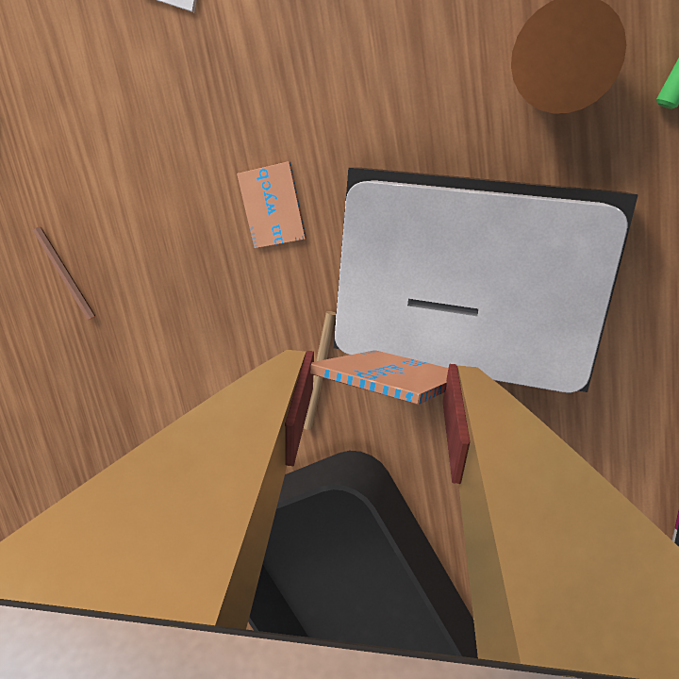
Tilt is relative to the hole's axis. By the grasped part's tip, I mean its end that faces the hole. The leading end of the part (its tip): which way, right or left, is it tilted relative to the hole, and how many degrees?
Right, 13°
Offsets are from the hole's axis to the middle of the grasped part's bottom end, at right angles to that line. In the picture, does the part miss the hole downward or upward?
It misses upward in the picture.
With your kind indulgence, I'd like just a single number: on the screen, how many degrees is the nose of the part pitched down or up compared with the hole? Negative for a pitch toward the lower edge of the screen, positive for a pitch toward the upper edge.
-12°
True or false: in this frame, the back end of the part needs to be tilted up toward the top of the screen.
False
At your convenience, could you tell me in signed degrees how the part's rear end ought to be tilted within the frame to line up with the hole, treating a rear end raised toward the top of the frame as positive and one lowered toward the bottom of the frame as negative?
-12°
